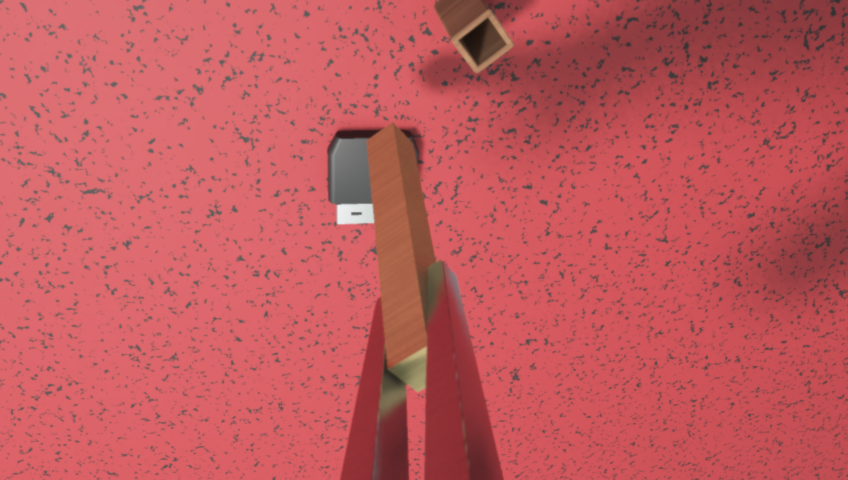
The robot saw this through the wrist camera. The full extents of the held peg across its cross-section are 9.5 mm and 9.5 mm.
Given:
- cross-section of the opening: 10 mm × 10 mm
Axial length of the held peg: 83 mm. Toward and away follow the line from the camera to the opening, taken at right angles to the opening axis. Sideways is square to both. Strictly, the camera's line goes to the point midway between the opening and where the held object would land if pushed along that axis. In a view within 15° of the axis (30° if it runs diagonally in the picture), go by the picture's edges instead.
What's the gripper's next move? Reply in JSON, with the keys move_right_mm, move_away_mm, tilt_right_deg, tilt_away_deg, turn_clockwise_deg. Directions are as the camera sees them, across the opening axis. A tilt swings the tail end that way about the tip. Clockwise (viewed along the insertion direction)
{"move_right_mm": 34.9, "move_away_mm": -11.5, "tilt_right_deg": 3, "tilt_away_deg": -1, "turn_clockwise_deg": 1}

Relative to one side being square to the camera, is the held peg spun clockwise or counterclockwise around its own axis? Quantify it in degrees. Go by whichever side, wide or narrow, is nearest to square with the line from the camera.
counterclockwise, 31.2 degrees
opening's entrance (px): (483, 42)
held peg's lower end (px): (390, 142)
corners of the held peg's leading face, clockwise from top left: (366, 140), (392, 121), (413, 144), (387, 162)
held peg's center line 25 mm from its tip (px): (397, 193)
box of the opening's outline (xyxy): [458, 17, 507, 66]
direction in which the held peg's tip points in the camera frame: [-0.11, -0.63, 0.77]

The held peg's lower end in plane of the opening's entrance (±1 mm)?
no
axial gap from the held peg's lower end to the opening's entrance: 10.1 mm
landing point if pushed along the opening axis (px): (385, 125)
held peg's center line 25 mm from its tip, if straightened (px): (402, 189)
